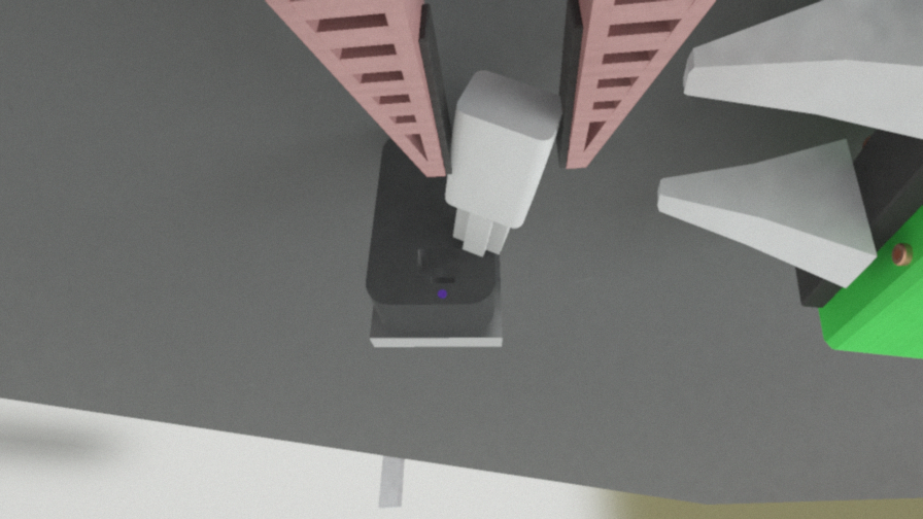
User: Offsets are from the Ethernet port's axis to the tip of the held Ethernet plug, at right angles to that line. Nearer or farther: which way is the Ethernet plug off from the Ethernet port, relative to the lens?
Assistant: Farther

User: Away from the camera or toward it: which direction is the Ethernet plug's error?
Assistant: Away from the camera.

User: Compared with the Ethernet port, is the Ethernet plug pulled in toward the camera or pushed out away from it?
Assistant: Pushed out

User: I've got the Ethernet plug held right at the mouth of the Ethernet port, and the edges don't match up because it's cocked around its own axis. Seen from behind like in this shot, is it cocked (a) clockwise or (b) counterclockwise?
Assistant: a

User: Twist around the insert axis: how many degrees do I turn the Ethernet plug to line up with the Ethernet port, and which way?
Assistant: 21°, counterclockwise

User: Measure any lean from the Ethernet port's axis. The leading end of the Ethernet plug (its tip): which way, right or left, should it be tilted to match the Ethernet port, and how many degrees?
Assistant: Right, 8°

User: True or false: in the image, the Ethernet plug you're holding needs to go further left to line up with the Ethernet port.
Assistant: True
